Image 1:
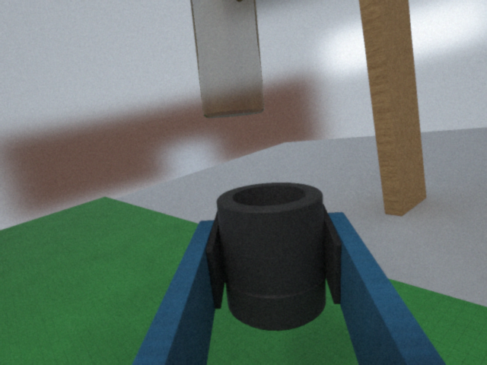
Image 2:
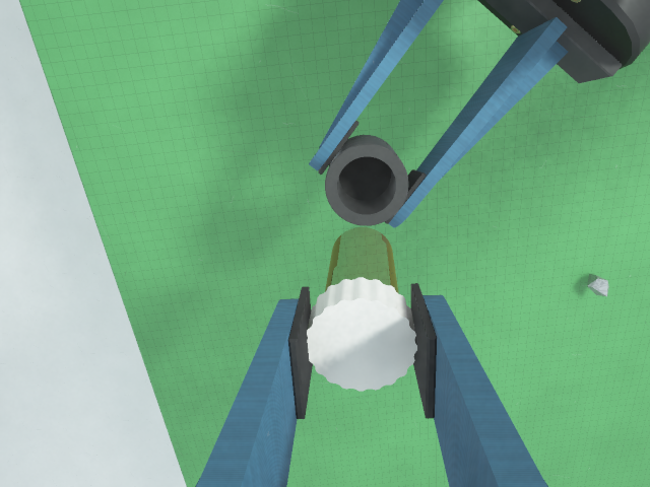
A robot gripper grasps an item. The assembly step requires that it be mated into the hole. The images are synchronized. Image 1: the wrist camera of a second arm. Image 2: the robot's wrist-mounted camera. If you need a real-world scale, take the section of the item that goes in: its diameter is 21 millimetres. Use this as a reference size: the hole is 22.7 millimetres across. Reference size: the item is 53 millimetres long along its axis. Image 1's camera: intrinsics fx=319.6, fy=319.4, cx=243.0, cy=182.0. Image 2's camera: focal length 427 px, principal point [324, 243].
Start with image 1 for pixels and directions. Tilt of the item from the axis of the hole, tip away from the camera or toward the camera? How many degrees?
Toward, 4 degrees

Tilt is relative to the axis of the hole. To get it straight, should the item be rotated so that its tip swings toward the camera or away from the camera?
Away from the camera

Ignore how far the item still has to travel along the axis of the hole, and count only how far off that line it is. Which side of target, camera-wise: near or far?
Far.

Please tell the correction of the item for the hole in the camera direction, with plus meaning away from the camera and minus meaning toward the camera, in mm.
-16.5 mm
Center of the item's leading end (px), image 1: [234, 115]
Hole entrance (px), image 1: [268, 194]
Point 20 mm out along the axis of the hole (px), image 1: [264, 129]
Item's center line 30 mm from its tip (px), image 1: [225, 21]
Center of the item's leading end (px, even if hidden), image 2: [362, 254]
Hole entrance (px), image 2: [366, 186]
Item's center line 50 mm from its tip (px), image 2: [360, 340]
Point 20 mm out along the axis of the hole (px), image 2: [368, 198]
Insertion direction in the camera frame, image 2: [0.06, -0.34, 0.94]
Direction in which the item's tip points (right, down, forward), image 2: [0.09, -0.39, 0.92]
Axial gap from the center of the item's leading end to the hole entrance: 24.4 mm
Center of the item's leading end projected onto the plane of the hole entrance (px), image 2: [360, 232]
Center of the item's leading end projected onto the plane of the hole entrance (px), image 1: [240, 184]

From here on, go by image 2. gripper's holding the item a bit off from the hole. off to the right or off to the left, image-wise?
to the left
